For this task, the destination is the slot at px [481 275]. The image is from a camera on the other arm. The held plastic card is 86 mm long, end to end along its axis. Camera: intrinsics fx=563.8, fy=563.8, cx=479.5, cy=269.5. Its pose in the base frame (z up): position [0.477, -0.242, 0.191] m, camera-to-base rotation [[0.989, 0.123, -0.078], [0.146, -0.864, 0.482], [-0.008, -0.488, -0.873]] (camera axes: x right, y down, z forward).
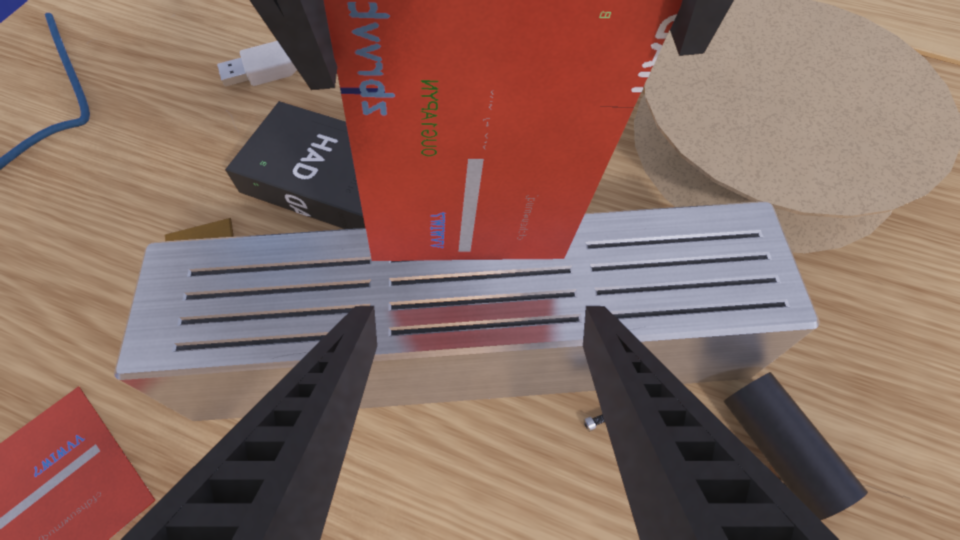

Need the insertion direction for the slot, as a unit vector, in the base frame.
[0.00, 0.00, -1.00]
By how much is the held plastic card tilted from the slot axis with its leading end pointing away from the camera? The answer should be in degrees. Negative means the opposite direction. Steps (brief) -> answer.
Leading end at (469, 258)
50 mm back along its center line: (486, 142)
If it were straight, that would be at (463, 134)
The difference has a component of 7.5 px towards the camera
At about 3.75 px/mm, that's 7.5 / 3.75 = 2.0 mm
Its top leans asin(2.0 / 50) = 2° that way, so its leading end points away from the camera
So: 2
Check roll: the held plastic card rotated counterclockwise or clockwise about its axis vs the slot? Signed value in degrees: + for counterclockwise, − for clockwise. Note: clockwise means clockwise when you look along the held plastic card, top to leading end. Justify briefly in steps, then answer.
Across its leading end, its midline runs from (376, 259) to (559, 258)
Matched to the slot, that would run from (376, 261) to (558, 256)
So it's rolled about 1° clockwise
So: -1
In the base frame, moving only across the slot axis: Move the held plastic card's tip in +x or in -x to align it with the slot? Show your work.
Move right ≈ 3.3 mm, along [0.98, 0.18, 0.00]
Move away from the camera ≈ 1.8 mm, along [-0.18, 0.98, 0.00]
x: 3.3 × 0.98 + 1.8 × -0.18 = 2.9 mm
So: +x
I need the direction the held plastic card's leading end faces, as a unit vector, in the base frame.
[-0.10, 0.02, -1.00]
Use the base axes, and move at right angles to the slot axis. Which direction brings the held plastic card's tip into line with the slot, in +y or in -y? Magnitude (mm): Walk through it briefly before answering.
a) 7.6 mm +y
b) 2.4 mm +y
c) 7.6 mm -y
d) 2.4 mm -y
Move right ≈ 3.3 mm, along [0.98, 0.18, 0.00]
Move away from the camera ≈ 1.8 mm, along [-0.18, 0.98, 0.00]
y: 3.3 × 0.18 + 1.8 × 0.98 = 2.4 mm
So: b
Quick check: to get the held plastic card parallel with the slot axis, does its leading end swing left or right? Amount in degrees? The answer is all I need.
5° right
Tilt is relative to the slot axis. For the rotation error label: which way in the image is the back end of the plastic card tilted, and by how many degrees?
Right, 5°
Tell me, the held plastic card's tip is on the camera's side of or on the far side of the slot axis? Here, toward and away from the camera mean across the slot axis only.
Camera's side
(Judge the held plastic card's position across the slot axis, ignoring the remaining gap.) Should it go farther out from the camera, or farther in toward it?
Farther out from the camera, 1.8 mm.
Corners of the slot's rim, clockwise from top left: (393, 279), (568, 267), (568, 272), (393, 284)
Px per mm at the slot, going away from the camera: 2.9
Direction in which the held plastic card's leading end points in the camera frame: [-0.08, 0.45, 0.89]
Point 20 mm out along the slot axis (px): (480, 240)
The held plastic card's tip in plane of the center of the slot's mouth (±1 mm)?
No
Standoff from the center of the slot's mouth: 13.5 mm
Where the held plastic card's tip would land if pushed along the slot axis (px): (470, 281)
